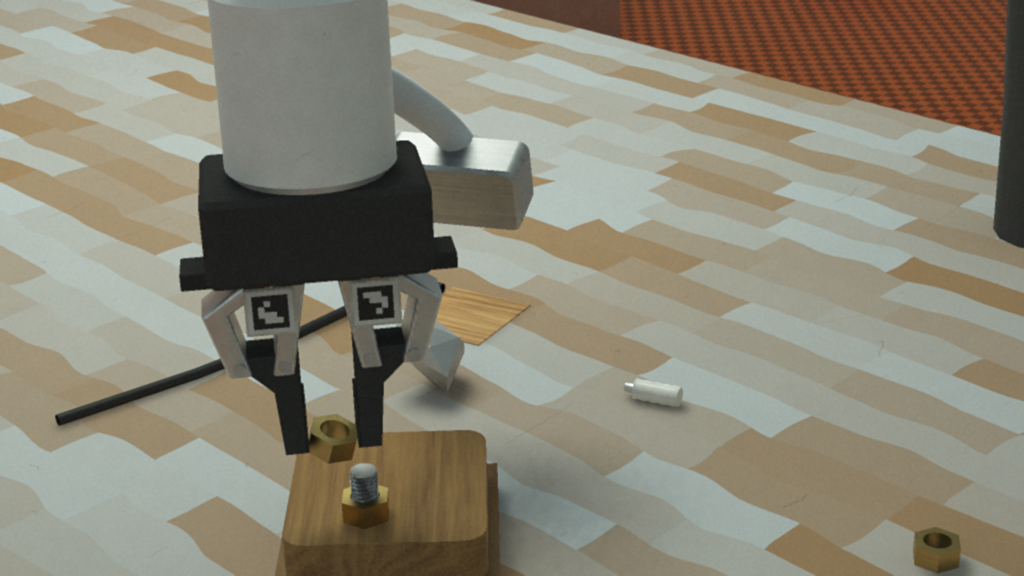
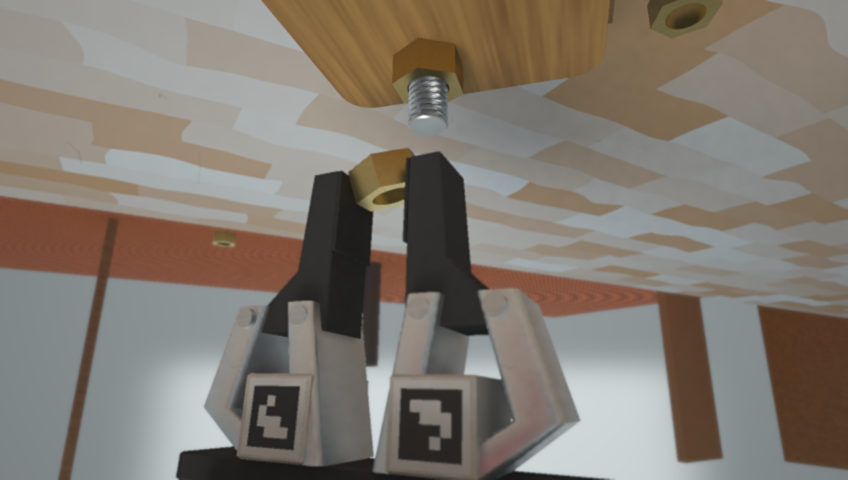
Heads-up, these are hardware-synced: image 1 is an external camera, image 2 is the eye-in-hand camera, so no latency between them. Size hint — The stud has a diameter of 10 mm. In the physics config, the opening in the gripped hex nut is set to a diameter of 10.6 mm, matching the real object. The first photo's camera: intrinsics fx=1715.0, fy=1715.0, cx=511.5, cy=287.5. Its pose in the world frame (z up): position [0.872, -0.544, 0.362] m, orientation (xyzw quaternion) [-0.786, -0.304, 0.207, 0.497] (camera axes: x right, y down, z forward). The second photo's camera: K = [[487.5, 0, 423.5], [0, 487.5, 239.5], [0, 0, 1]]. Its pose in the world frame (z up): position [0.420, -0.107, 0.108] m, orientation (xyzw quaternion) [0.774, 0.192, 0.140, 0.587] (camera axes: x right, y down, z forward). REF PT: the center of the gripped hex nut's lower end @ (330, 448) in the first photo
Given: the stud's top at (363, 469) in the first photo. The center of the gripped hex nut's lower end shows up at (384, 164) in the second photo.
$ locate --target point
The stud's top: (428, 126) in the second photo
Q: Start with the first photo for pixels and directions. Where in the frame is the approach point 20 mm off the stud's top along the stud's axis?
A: (359, 420)
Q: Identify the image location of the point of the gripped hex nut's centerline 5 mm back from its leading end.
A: (333, 437)
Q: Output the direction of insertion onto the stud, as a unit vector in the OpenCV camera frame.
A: [0.02, 0.91, 0.42]
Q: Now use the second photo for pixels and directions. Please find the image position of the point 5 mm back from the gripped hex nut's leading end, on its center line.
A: (389, 183)
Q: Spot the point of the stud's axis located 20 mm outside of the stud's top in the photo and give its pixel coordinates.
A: (427, 203)
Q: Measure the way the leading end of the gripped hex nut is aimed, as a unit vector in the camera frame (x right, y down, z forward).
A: [-0.28, -0.94, 0.22]
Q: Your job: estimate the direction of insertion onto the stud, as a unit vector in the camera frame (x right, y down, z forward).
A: [0.01, -0.96, 0.27]
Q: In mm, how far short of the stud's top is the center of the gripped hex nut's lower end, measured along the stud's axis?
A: 9.0 mm
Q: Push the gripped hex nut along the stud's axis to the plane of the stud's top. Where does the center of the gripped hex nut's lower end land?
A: (385, 132)
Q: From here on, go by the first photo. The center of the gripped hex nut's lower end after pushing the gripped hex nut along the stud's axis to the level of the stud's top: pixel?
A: (332, 470)
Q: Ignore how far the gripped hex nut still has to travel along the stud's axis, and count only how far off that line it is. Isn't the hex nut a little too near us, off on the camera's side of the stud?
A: No
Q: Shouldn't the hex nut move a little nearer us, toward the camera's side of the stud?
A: Yes
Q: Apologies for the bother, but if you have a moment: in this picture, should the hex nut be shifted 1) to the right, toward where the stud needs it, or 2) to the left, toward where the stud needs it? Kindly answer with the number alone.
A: 1
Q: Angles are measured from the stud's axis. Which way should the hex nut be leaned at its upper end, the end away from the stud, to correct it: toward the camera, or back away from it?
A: Back away from it
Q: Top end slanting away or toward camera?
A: toward
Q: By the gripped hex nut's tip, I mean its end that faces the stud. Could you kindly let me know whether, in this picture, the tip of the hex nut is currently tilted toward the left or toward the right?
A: The tip is tilted toward the left.
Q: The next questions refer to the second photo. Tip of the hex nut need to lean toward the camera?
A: No
